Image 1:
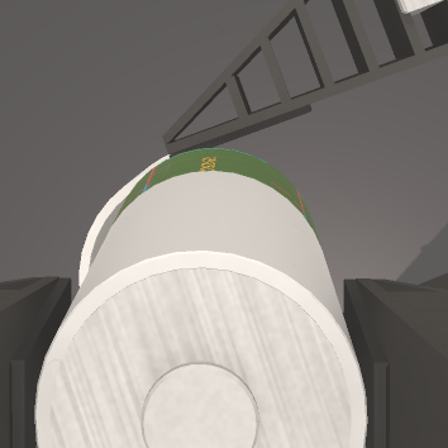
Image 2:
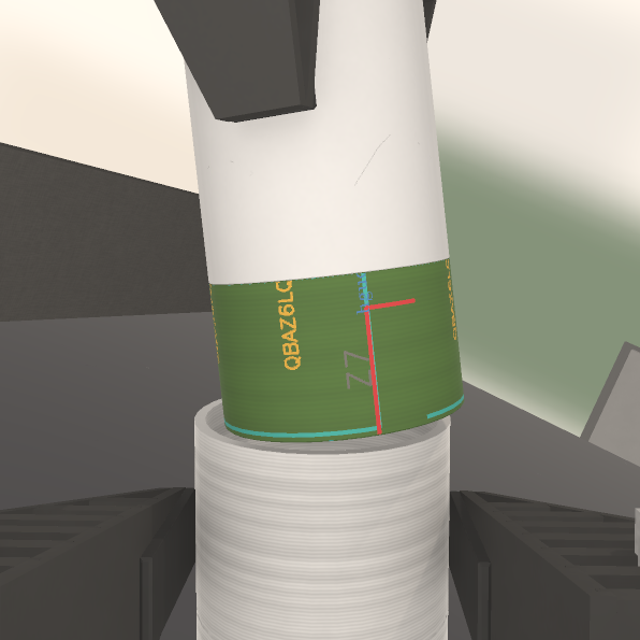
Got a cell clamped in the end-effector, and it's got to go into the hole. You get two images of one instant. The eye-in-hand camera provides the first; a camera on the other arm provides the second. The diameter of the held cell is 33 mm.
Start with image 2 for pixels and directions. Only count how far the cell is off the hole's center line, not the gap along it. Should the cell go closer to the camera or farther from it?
Farther
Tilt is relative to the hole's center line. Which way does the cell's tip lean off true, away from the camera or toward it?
Toward
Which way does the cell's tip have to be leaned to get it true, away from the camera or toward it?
Away
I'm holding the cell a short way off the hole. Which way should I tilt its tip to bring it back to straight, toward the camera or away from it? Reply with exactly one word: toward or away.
away
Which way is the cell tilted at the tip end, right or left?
Right
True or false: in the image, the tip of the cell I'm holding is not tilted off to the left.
True
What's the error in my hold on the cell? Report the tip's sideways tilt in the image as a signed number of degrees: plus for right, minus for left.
6°
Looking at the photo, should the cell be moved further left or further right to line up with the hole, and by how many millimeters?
Further left, 3.1 mm
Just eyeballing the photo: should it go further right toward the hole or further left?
It should go further left.
